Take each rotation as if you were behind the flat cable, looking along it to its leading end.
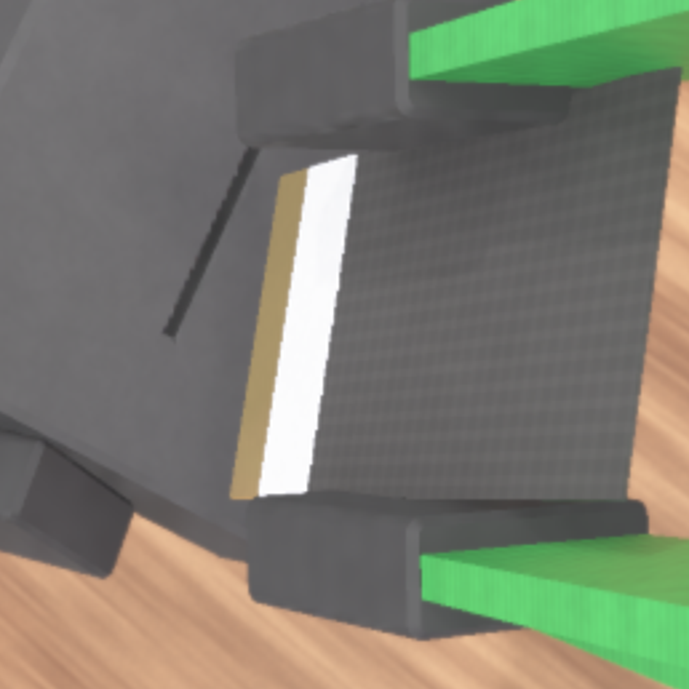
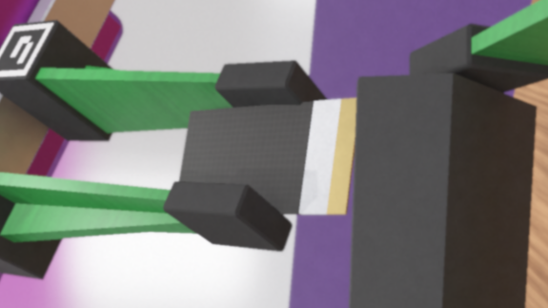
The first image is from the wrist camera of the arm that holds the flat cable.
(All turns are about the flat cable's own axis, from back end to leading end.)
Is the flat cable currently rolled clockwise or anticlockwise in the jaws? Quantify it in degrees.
clockwise, 14°
